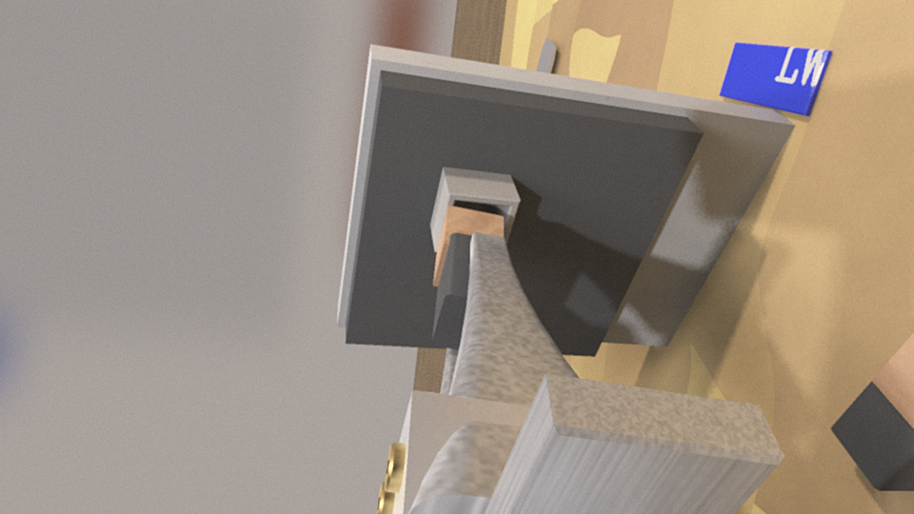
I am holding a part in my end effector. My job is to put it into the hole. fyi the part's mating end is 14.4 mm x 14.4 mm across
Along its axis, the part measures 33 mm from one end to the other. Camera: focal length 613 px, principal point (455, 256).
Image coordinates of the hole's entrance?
(476, 227)

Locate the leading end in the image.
(469, 231)

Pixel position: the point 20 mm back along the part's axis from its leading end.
(466, 284)

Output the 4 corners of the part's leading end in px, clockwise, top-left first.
(449, 205), (501, 216), (488, 255), (439, 245)

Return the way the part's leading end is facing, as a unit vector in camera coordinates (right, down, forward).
[0.05, -0.66, 0.75]

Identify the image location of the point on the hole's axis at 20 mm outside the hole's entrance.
(489, 275)

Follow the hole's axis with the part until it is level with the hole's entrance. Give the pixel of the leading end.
(468, 226)

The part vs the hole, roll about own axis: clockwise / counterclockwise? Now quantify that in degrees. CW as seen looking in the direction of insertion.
0°

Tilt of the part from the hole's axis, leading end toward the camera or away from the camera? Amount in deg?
Toward, 1°

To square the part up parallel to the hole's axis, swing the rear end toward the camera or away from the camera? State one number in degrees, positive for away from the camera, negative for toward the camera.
-1

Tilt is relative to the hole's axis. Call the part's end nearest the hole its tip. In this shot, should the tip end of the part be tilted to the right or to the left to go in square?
It should be tilted to the left.

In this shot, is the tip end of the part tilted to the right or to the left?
It's tilted to the right.

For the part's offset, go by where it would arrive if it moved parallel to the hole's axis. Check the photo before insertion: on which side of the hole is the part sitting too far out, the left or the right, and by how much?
The left, 2.1 mm

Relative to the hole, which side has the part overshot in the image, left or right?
Left

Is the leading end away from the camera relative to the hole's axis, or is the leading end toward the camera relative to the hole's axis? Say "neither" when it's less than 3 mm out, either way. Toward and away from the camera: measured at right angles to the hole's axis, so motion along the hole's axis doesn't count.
neither

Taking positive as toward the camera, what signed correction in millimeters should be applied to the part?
-0.8 mm
